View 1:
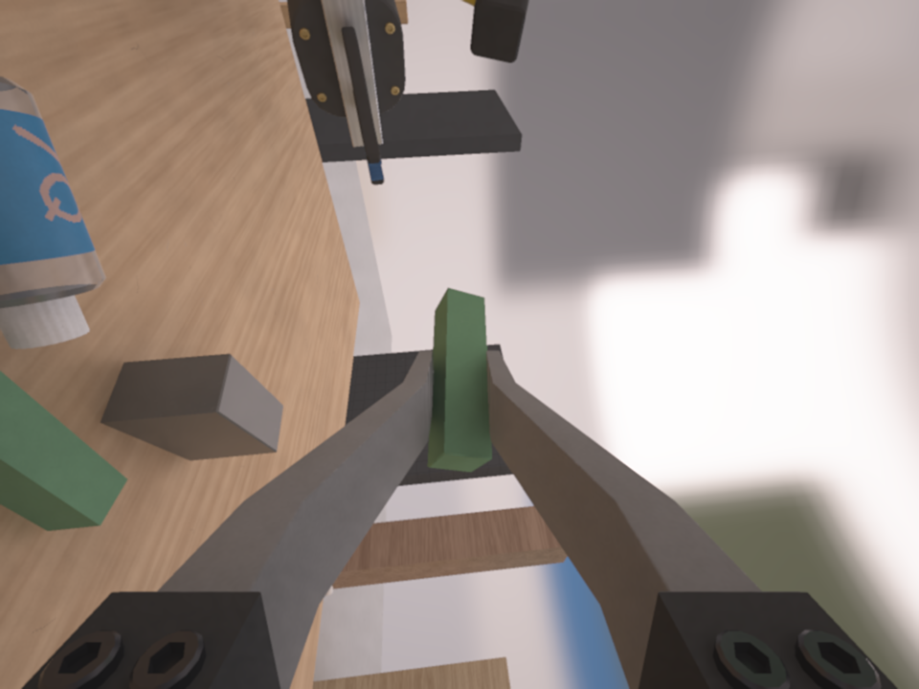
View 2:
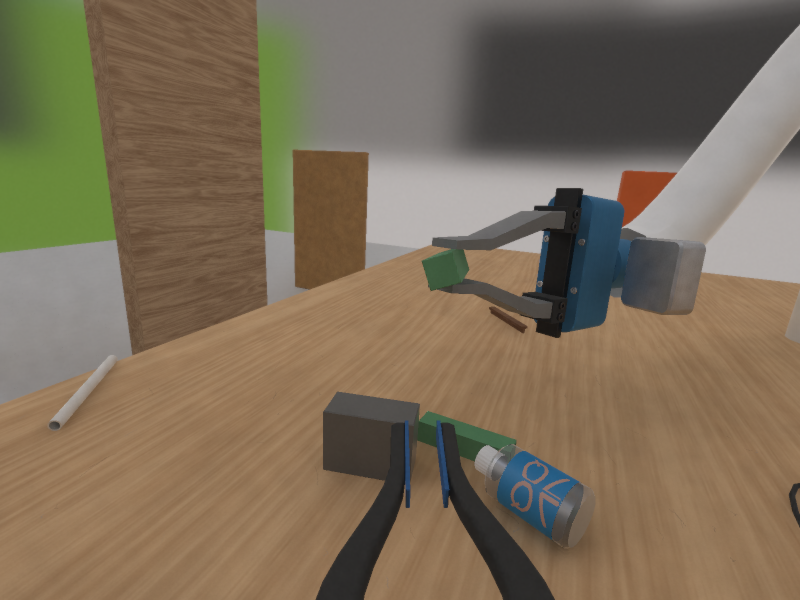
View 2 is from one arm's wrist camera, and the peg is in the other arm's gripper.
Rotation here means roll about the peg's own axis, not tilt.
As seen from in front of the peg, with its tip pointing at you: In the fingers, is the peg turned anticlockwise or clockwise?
Anticlockwise
